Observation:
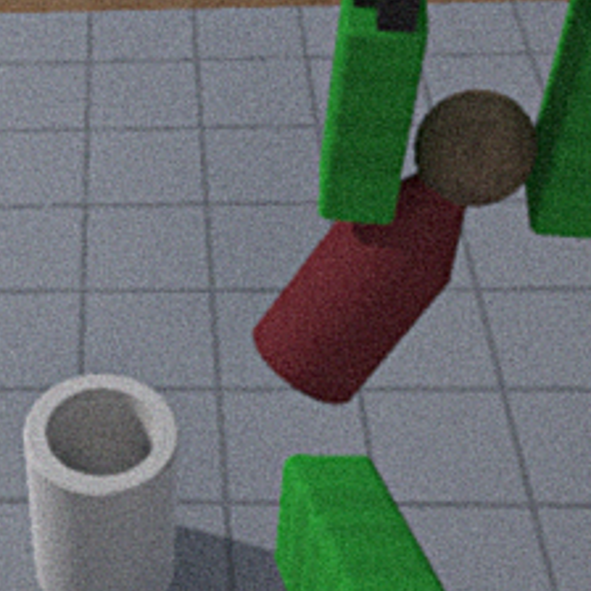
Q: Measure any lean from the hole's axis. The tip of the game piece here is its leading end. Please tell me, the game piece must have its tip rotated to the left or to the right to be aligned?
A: To the right.

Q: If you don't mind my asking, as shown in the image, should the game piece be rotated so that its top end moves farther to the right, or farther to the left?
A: Its top end should move 30° farther to the left.

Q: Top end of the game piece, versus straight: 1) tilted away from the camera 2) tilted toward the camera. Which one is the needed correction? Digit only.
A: 2

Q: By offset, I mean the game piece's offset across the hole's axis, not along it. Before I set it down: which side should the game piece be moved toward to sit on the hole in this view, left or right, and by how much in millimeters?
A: Left, 29.6 millimeters

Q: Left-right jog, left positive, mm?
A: 29.6 mm

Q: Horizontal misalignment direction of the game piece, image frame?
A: right
